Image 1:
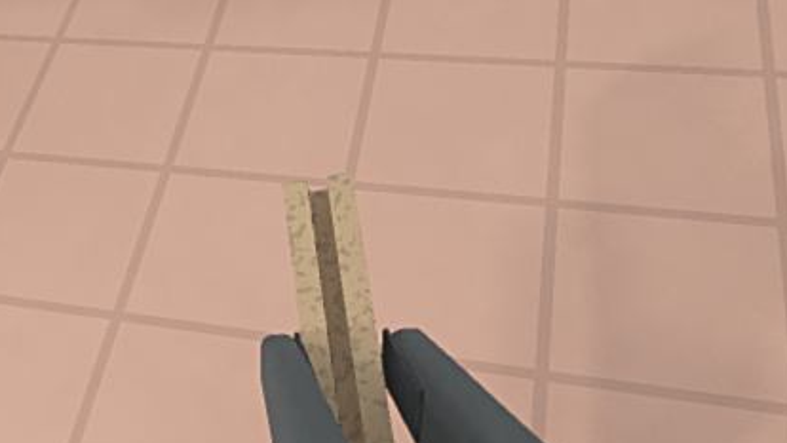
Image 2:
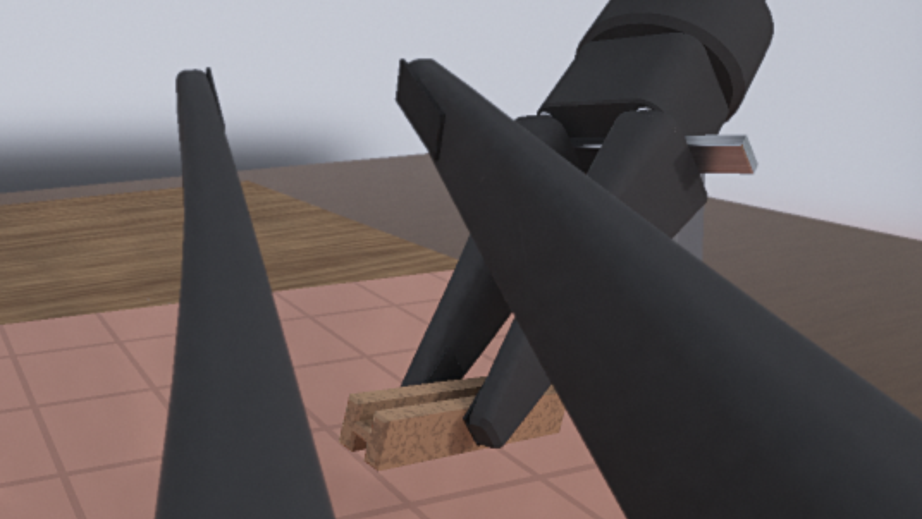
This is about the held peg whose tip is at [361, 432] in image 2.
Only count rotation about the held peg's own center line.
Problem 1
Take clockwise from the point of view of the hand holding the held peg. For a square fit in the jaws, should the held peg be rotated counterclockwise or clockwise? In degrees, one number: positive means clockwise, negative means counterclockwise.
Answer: 15
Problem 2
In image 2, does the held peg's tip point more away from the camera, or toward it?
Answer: toward
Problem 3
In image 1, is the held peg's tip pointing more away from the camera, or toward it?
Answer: away
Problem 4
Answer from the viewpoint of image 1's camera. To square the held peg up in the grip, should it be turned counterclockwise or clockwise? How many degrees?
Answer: 15 degrees clockwise
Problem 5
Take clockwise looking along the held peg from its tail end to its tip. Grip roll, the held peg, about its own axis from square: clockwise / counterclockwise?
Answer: counterclockwise
